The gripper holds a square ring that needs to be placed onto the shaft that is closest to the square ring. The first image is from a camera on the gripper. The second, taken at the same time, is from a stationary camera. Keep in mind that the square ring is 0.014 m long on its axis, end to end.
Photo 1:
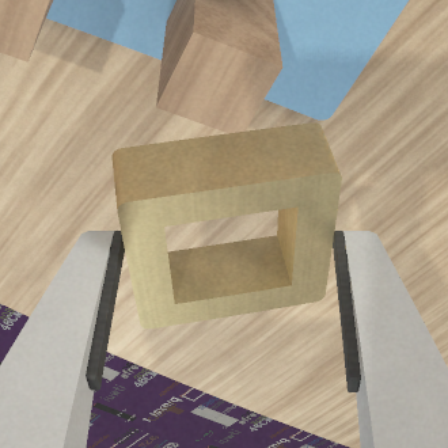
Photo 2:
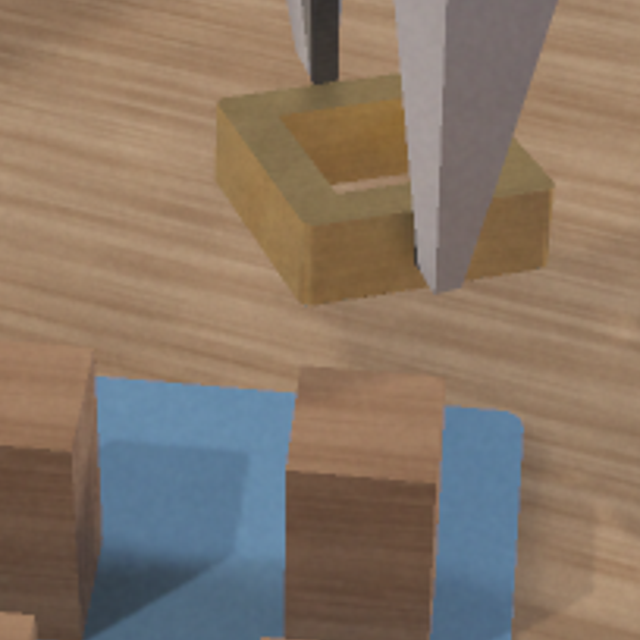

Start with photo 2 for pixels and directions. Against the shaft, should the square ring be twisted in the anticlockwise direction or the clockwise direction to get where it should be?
clockwise
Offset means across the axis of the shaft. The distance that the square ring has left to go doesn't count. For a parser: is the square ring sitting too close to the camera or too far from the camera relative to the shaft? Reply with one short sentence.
It is too far from the camera.
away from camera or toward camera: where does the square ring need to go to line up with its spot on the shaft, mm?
toward camera, 0.6 mm
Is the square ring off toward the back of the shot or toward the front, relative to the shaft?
Toward the back
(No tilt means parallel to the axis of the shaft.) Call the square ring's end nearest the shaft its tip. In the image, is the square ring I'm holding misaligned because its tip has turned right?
No
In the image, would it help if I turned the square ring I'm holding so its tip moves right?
Yes
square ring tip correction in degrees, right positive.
2
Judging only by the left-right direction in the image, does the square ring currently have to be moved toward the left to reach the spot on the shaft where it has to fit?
Yes
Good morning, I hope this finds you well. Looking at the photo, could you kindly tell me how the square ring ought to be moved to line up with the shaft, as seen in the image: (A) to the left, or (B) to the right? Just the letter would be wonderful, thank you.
A
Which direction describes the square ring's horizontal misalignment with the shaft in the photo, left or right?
Right
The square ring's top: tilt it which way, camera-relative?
Toward the camera.
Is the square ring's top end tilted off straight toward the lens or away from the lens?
Away from the lens, 11 degrees.
